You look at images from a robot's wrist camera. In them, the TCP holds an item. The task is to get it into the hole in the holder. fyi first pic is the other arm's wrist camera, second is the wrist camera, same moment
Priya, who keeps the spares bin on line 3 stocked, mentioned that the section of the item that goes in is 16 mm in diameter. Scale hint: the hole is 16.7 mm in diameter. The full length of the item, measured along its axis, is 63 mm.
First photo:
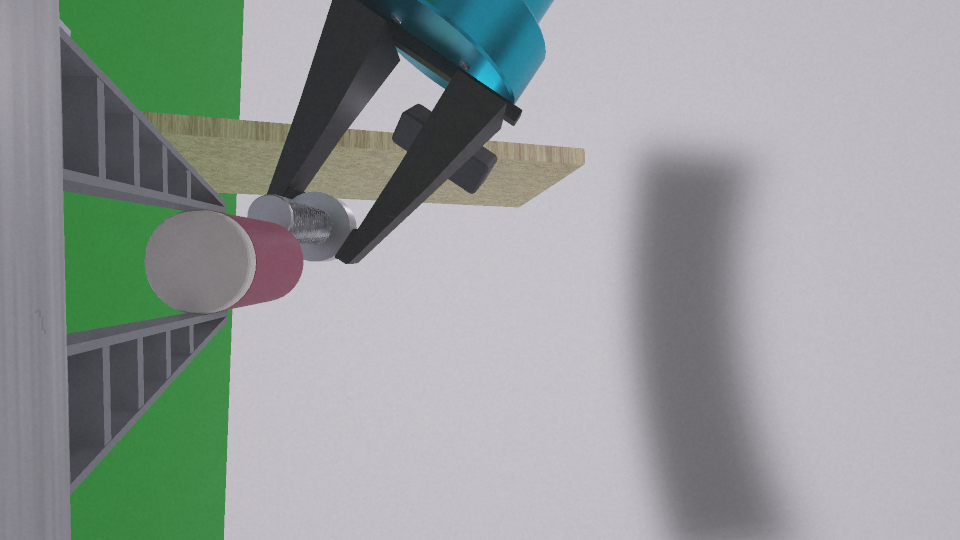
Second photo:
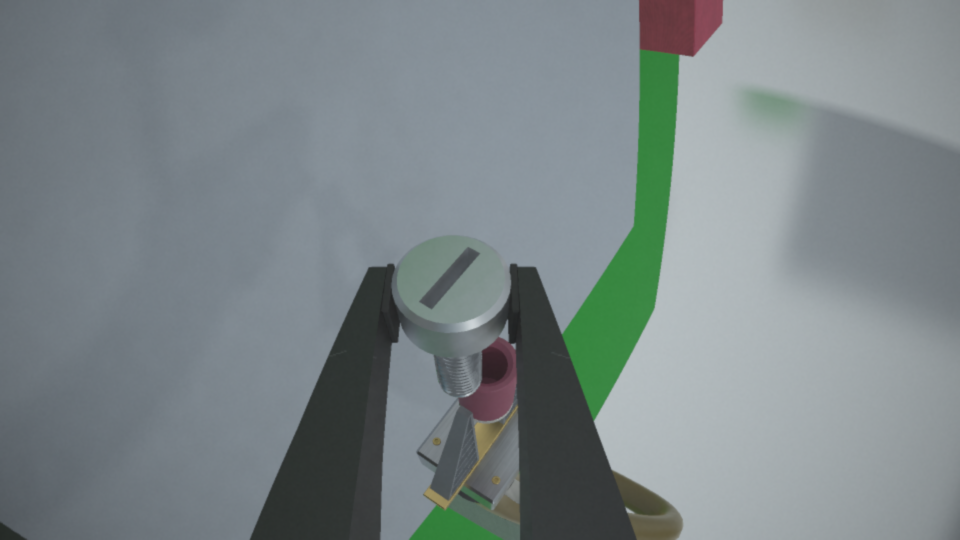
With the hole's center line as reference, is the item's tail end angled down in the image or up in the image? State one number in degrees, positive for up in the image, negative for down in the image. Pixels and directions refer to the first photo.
0.0
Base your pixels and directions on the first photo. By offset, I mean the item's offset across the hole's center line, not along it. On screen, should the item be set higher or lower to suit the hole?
lower
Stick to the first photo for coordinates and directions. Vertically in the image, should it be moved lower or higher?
Lower
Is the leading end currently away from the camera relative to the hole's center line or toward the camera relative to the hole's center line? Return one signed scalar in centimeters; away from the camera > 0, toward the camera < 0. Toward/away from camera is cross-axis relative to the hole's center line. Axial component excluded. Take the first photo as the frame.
0.36
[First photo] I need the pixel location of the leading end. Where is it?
(269, 216)
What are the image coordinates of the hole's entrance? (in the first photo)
(263, 261)
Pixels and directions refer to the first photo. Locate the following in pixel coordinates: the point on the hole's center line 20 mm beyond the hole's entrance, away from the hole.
(287, 261)
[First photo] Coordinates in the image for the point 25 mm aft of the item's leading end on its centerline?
(295, 222)
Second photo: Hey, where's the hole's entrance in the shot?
(486, 362)
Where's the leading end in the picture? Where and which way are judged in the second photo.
(459, 378)
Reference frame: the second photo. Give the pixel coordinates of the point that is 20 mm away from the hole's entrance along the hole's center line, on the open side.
(487, 338)
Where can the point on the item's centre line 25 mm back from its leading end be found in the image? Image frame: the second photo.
(456, 346)
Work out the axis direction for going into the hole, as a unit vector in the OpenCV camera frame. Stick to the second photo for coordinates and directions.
[0.00, 0.60, 0.80]
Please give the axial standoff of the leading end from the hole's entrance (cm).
1.01
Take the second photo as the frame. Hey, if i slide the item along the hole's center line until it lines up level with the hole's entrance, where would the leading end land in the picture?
(460, 389)
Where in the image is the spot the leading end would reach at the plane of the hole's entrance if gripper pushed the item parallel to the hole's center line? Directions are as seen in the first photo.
(256, 214)
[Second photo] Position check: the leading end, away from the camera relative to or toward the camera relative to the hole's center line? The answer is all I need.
toward
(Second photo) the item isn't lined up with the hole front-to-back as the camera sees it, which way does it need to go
back, away from the camera
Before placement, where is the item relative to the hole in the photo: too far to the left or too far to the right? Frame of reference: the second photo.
It's too far to the left.
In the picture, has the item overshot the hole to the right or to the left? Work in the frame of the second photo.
It has overshot to the left.
